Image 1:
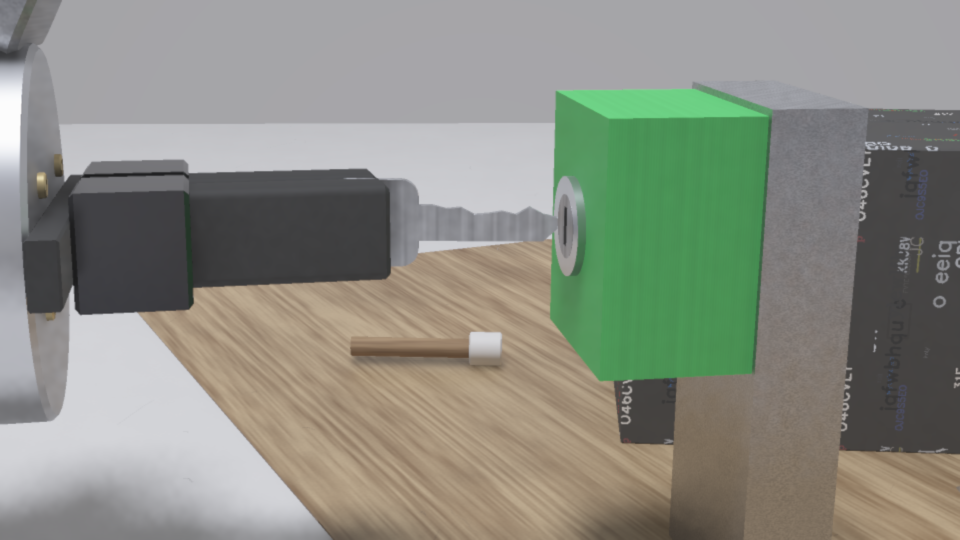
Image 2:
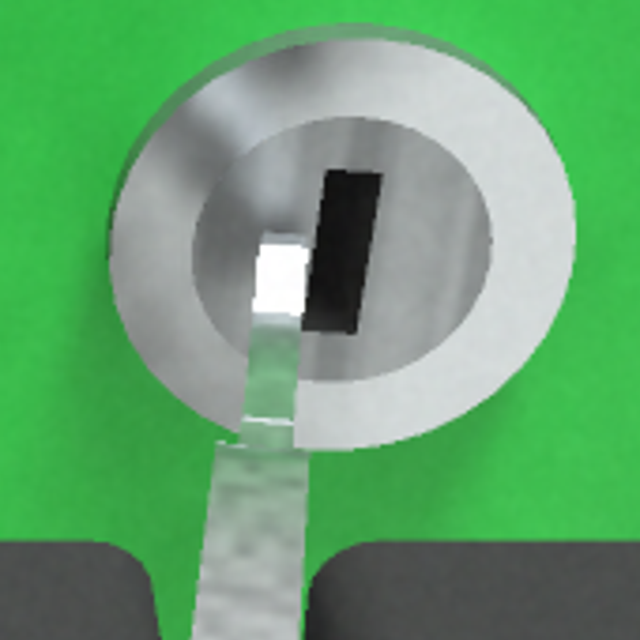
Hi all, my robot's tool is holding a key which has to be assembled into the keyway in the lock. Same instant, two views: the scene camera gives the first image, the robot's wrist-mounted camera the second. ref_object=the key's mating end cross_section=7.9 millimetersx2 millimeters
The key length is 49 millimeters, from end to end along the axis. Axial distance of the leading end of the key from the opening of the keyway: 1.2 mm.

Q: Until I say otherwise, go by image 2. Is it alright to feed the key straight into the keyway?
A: No. Swing the key's tail end 8 degrees right and 3 degrees away from the camera, pivoting on its leading end. Twist it 4 degrees clockwise, as seen from its tail end. Shift the key 2.6 mm right and 1.2 mm away from the camera. Then push it straight in.
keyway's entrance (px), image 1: (565, 226)
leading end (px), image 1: (557, 222)
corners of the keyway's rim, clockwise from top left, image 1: (564, 205), (567, 208), (566, 246), (563, 244)
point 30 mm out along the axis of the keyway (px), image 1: (426, 230)
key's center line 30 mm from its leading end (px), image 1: (418, 222)
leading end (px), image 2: (283, 256)
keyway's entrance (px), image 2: (341, 252)
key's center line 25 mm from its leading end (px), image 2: (255, 558)
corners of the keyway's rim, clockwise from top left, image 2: (325, 168), (383, 172), (356, 334), (300, 330)
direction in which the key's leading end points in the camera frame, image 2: [0.19, -0.42, 0.89]
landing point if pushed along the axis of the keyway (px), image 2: (280, 245)
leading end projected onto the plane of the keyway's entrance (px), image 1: (562, 222)

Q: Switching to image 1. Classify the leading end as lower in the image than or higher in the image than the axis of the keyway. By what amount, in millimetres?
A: higher, 0.8 mm
